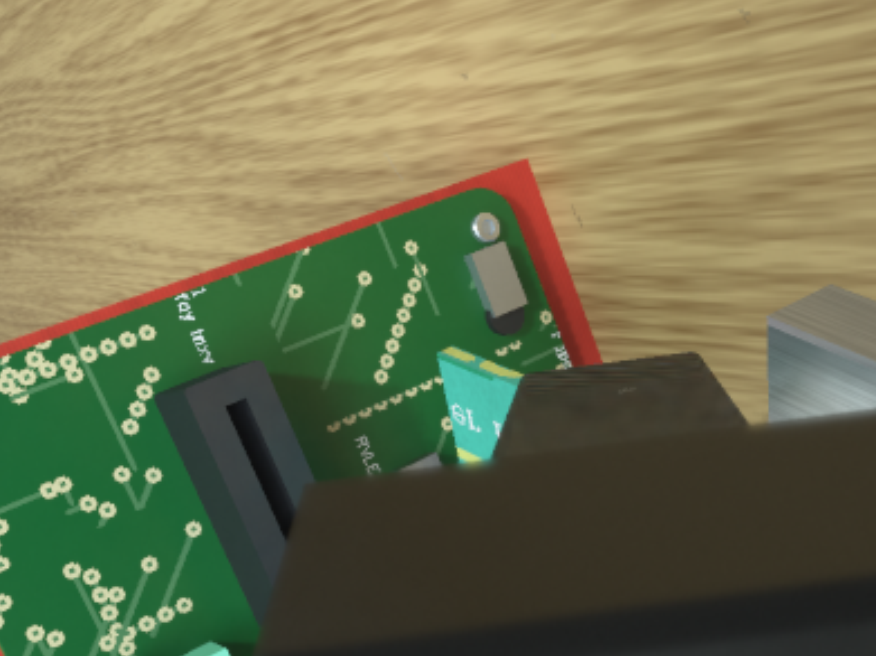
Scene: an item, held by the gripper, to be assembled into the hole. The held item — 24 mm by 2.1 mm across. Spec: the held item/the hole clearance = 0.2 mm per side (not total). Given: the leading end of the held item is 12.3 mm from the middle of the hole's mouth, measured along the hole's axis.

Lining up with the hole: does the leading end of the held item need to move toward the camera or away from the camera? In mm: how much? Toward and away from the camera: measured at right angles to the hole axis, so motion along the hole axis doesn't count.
toward, 16.6 mm

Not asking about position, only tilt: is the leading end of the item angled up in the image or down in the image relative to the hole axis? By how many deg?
up, 17 deg

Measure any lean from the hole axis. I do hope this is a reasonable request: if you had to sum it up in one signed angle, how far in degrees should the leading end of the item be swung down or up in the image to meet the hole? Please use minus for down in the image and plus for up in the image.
-17°

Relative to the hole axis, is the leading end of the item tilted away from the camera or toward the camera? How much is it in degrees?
toward, 12 deg

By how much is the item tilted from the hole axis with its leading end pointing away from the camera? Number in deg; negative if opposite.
-12
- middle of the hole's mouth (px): (280, 502)
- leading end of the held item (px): (463, 445)
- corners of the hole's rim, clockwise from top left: (225, 406), (245, 397), (332, 593), (313, 603)
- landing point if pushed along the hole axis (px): (417, 447)
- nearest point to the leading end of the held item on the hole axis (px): (318, 505)
